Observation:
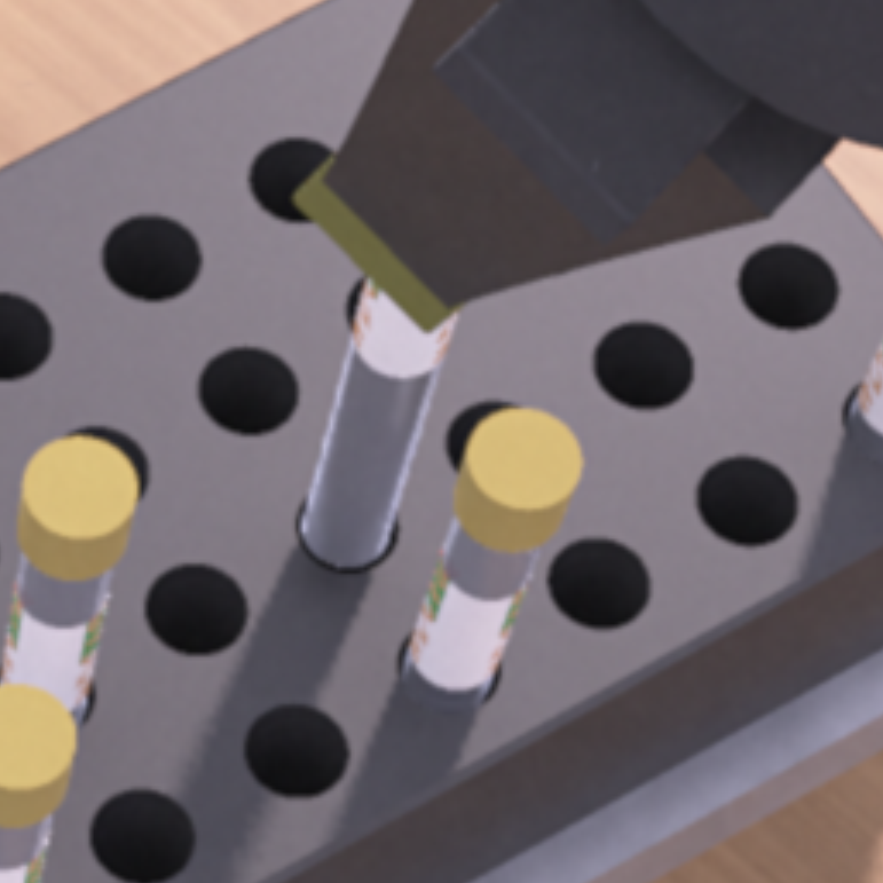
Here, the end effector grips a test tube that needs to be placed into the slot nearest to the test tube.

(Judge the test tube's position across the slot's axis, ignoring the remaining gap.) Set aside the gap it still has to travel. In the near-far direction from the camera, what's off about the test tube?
It's too near the camera.
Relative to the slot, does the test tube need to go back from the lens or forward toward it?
Back from the lens, 2 mm.
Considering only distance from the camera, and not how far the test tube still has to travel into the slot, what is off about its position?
It is too close to the camera
